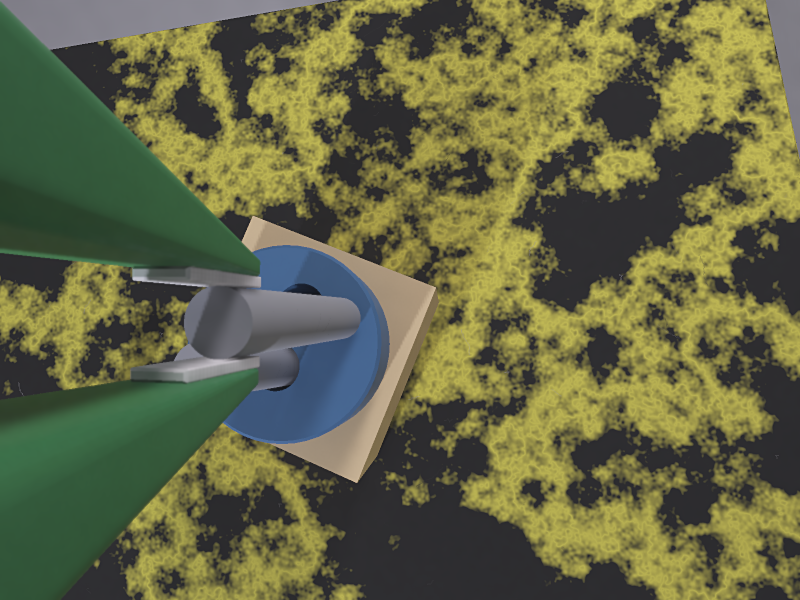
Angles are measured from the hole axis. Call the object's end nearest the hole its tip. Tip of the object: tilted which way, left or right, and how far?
5° to the right
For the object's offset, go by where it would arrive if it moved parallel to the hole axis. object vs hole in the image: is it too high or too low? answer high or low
low
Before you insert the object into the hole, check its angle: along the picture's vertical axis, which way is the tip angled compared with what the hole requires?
Up
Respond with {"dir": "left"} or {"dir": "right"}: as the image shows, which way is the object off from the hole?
{"dir": "right"}
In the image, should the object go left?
Yes
